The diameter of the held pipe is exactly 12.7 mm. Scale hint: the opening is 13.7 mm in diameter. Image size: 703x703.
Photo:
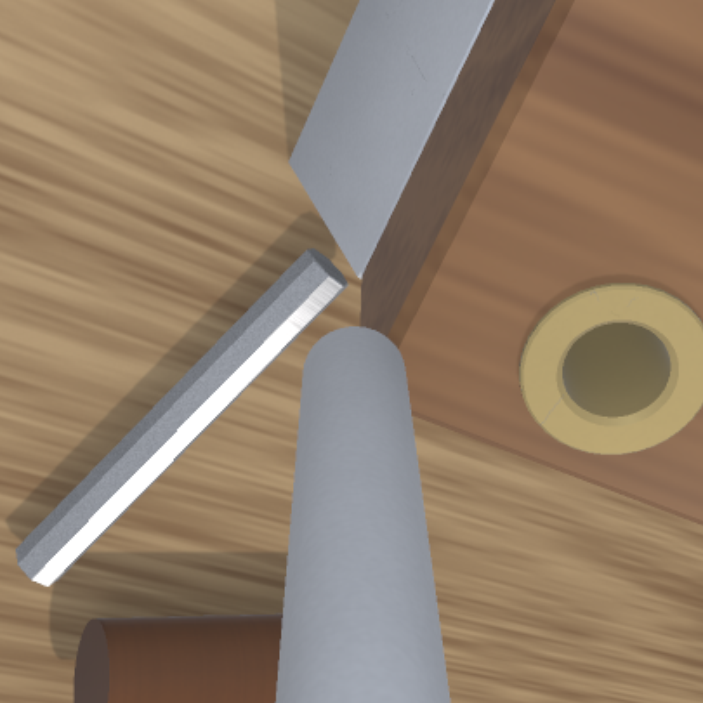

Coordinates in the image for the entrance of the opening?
x=617, y=374
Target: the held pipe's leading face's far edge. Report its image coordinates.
x=363, y=422
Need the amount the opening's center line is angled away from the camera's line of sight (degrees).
32.4
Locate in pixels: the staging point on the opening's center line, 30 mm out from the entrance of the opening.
x=670, y=524
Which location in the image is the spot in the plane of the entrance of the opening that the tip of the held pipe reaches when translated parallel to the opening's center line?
x=354, y=362
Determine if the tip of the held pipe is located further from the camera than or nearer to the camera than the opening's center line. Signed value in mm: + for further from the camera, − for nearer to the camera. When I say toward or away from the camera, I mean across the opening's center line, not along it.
-7.2
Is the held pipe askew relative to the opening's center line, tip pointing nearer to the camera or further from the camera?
further
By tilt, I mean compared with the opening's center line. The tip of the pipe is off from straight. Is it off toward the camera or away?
away
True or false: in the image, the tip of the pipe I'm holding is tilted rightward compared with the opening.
False
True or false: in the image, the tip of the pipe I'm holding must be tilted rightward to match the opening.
True
